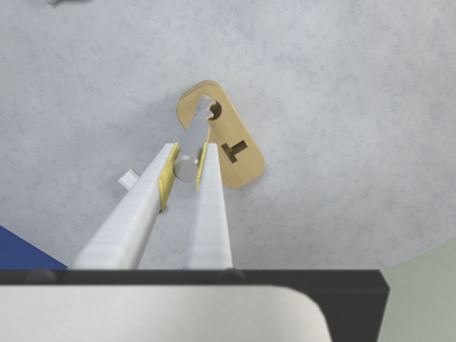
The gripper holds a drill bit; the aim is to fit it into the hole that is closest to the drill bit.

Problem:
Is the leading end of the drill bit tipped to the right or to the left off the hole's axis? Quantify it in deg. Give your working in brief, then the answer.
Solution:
Leading end at (208, 100)
50 mm back along its center line: (201, 122)
If it were straight, that would be at (210, 114)
The difference has a component of 9.6 px to the left
At about 1.89 px/mm, that's 9.6 / 1.89 = 5.1 mm
Its back end leans asin(5.1 / 50) = 6° that way, so its leading end points to the right
=> 6 deg right

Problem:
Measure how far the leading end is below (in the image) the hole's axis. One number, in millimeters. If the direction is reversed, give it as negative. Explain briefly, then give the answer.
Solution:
Leading end at (208, 100), hole at (211, 110)
Gap along the axis ≈ 3.6 mm
Pushed straight in, it lands at (207, 99)
Its miss has a component of 10.9 px toward the top of the picture
Scale that way ≈ 1.46 px/mm
Offset = 10.9 / 1.46 = 7.5 mm
=> -7.5

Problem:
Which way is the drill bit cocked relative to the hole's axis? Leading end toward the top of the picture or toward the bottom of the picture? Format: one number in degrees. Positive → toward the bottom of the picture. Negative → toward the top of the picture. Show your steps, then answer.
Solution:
Leading end at (208, 100)
50 mm back along its center line: (201, 122)
If it were straight, that would be at (210, 114)
The difference has a component of 7.8 px toward the bottom of the picture
At about 1.86 px/mm, that's 7.8 / 1.86 = 4.2 mm
Its back end leans asin(4.2 / 50) = 5° that way, so its leading end points toward the top of the picture
=> -5

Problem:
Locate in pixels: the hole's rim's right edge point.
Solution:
(221, 110)

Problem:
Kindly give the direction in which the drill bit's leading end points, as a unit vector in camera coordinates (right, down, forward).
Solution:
[0.00, -0.40, 0.92]
